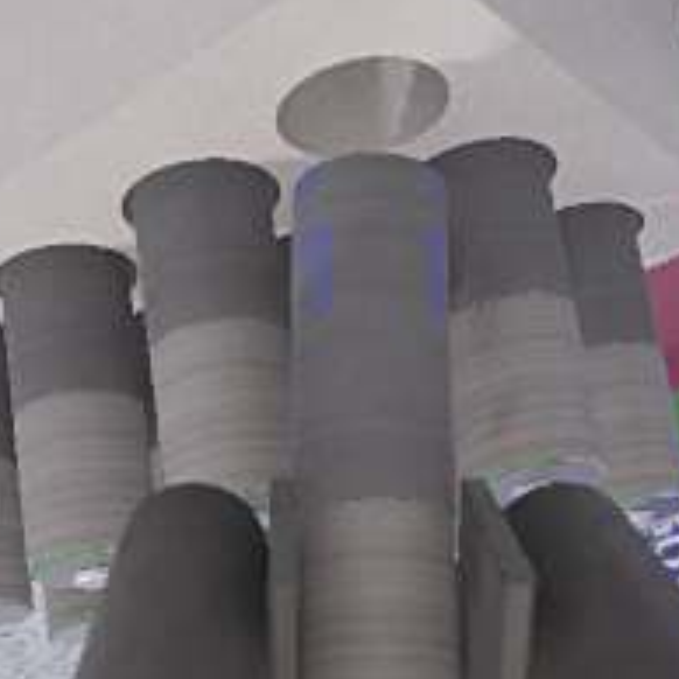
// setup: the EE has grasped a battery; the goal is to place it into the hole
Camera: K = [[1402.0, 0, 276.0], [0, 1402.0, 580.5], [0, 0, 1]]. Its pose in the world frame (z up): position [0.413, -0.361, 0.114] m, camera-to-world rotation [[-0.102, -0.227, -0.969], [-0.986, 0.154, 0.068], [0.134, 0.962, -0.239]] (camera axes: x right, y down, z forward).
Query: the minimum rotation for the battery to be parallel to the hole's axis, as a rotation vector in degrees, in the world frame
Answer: [8, -1, 0]
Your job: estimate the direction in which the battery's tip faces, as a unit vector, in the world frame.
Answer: [-0.01, -0.13, -0.99]
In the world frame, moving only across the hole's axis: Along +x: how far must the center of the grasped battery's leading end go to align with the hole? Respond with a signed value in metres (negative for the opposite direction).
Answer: 0.0004
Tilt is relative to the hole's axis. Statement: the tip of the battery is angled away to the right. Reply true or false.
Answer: true
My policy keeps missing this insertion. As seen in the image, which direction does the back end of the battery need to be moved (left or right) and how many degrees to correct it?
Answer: Right, 8 degrees
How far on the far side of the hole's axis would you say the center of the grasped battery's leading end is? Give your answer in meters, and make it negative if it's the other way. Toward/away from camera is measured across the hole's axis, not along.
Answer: 0.0004
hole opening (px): [362, 110]
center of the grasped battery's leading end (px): [368, 189]
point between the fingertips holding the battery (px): [374, 604]
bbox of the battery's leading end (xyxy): [292, 148, 445, 226]
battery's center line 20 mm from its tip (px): [371, 390]
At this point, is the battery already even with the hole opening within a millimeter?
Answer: no
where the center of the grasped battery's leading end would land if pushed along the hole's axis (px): [355, 113]
